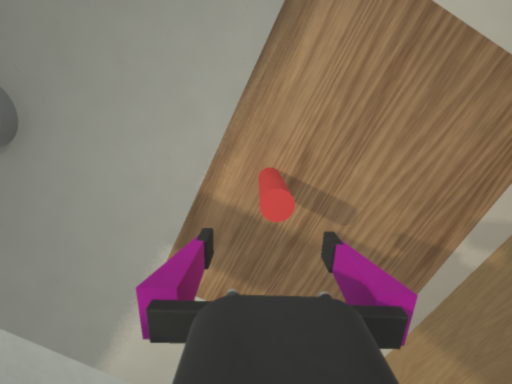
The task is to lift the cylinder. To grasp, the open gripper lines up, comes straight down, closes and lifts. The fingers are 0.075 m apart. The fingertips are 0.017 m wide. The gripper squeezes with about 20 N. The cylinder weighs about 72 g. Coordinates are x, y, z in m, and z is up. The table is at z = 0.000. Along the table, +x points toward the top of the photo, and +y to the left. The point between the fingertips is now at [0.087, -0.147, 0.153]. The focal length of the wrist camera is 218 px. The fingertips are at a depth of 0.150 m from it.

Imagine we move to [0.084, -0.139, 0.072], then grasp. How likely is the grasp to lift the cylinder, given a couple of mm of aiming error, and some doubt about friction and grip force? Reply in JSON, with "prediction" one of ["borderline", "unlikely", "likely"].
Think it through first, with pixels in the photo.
Open fingertips: [220, 206] and [292, 208]
Their height above the table: 0.072 m
Way in: clear.
The fingers overlap it by 0.041 m from their tips.
They only catch its edge, so the first finger pushes it aside.
Answer: {"prediction": "unlikely"}

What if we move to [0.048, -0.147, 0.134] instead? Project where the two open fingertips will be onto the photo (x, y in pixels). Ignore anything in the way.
[220, 273] and [312, 275]

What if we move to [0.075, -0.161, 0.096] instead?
[240, 223] and [319, 225]
